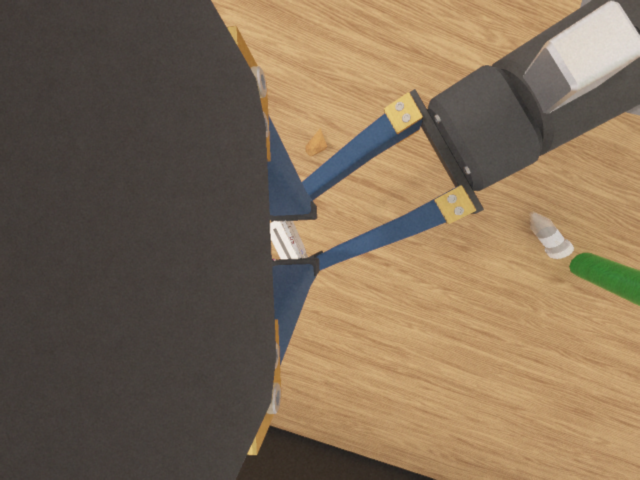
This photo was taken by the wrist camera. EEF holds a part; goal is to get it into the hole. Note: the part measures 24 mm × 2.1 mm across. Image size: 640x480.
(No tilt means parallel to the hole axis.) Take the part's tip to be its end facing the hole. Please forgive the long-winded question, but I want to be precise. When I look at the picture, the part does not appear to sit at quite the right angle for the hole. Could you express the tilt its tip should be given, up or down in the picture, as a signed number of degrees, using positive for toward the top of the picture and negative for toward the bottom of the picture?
-4°

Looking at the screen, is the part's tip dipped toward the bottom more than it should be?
No

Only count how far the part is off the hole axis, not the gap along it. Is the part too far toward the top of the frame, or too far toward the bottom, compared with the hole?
Too far toward the top

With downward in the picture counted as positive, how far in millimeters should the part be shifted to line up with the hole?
+3.5 mm

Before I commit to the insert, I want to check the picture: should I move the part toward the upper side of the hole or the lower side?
Move it toward the lower side in the picture.

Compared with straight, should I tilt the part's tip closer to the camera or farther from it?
Closer to the camera.

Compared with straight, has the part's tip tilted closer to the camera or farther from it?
Farther from the camera.

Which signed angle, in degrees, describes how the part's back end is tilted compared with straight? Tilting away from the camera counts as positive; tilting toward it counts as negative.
-10°

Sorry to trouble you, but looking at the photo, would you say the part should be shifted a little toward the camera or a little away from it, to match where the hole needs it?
away

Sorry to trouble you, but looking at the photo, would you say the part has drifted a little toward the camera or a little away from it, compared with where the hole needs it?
toward

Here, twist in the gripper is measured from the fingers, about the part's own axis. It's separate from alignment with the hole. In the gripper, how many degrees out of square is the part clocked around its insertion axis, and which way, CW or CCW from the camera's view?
21° CCW

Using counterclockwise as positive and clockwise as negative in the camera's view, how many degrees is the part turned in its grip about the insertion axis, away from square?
+21°

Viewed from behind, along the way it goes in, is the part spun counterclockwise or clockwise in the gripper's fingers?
counterclockwise

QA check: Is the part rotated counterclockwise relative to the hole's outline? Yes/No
No

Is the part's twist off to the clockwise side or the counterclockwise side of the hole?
clockwise
